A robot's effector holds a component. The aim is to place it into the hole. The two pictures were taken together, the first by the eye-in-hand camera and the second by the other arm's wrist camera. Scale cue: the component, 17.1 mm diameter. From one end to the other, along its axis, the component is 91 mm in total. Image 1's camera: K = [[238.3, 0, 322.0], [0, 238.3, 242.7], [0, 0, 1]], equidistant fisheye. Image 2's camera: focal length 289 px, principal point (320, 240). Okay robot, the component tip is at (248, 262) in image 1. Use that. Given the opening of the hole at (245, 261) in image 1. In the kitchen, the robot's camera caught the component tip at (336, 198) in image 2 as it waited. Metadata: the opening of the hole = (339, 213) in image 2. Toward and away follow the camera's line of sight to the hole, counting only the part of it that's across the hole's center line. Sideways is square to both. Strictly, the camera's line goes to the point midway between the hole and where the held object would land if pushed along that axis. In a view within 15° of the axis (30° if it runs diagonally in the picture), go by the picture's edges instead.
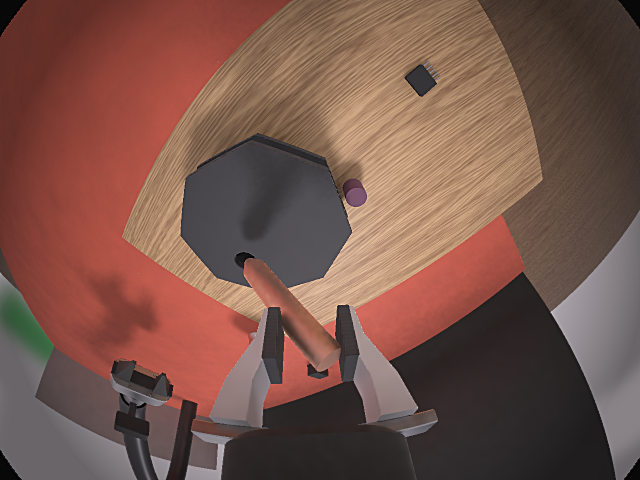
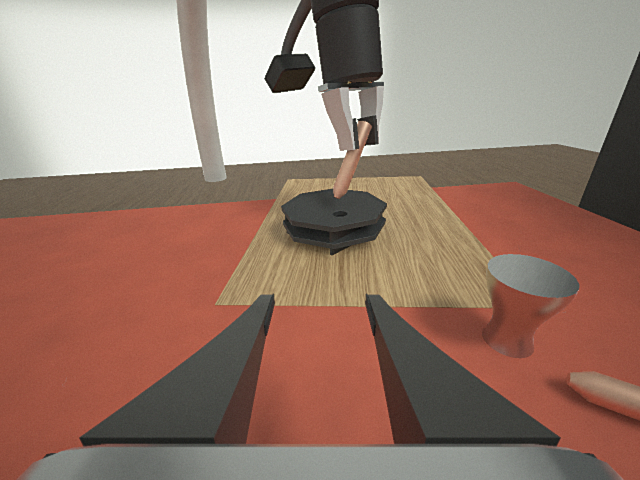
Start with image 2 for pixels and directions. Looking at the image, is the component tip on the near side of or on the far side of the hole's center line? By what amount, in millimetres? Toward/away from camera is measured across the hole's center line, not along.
13.5 mm to the far side
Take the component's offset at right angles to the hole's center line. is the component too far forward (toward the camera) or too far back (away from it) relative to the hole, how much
too far back, 13.5 mm
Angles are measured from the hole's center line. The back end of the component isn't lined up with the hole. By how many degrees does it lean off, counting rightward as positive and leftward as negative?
+22°
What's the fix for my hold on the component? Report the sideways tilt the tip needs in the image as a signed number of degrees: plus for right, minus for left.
22°
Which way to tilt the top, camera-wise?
Toward the camera.
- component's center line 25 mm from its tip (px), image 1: (264, 282)
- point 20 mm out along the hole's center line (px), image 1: (240, 279)
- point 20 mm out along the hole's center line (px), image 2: (339, 196)
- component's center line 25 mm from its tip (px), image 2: (344, 177)
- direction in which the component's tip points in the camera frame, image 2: [-0.35, 0.93, 0.02]
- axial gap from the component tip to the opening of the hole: 13.8 mm
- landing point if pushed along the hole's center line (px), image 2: (337, 209)
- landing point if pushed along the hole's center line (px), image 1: (252, 249)
